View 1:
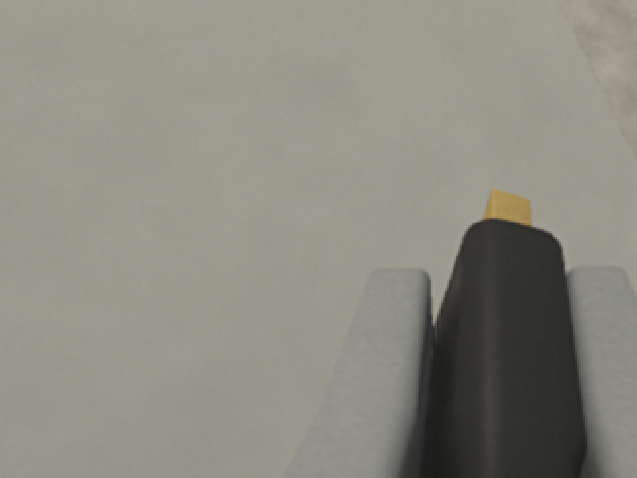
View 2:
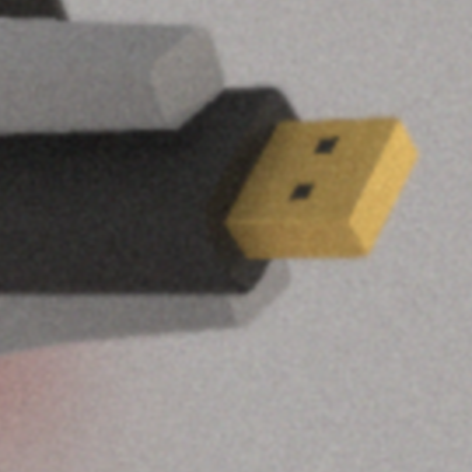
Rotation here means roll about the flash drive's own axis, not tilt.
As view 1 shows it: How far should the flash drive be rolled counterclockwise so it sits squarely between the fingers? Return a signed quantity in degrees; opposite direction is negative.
18
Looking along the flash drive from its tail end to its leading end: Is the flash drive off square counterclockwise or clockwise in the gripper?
Clockwise
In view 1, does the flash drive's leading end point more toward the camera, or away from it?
Away
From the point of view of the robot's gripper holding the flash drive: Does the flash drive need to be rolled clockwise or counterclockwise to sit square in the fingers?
Counterclockwise
